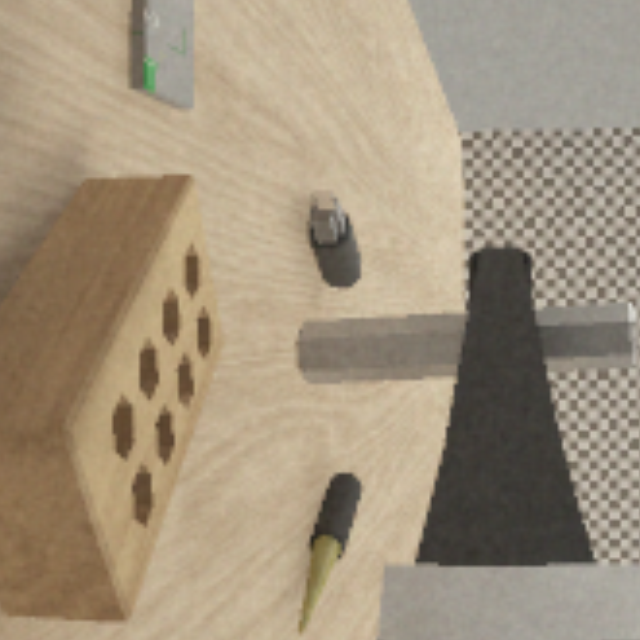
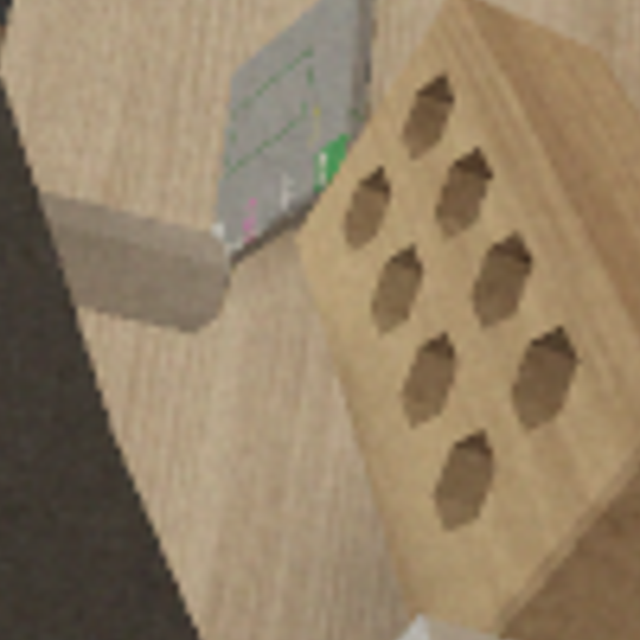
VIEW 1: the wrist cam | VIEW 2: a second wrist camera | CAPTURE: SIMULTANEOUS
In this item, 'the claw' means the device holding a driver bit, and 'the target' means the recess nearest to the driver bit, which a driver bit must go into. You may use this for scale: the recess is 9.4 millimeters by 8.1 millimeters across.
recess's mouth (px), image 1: (148, 368)
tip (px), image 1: (303, 353)
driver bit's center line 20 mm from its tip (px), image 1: (444, 345)
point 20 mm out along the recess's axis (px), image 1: (286, 368)
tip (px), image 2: (213, 286)
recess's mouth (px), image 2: (428, 380)
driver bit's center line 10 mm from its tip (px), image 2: (107, 261)
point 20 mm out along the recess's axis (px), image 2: (237, 316)
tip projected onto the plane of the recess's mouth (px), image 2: (419, 357)
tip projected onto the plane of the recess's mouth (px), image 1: (154, 354)
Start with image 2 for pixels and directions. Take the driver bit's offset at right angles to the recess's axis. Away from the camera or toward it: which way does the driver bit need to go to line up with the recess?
toward
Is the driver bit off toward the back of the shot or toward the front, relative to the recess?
Toward the back
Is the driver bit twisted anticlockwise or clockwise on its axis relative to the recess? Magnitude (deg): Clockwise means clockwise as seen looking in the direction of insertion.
0°
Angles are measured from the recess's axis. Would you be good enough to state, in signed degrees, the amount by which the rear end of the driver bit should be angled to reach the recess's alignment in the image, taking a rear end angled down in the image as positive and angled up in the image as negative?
-5°
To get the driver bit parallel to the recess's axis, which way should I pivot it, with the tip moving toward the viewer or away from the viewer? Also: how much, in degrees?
0°
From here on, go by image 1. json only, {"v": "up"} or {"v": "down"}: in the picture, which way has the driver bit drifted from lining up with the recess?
{"v": "up"}
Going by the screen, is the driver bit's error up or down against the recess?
The error is up on the screen.
